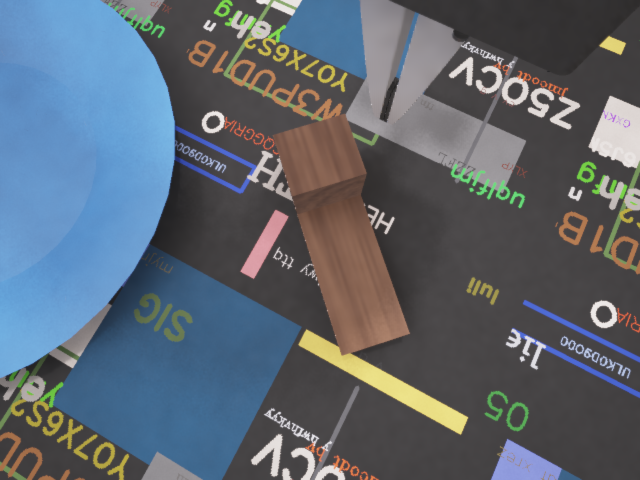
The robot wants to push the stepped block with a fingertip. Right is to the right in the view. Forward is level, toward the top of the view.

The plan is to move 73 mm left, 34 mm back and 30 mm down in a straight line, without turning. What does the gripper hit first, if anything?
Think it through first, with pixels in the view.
Path of the gripper's tip: (386, 114) to (253, 197)
Height above the table: 30 mm to 0 mm
After 16 mm, a finger hits the stepped block at (344, 114).
Answer: The stepped block
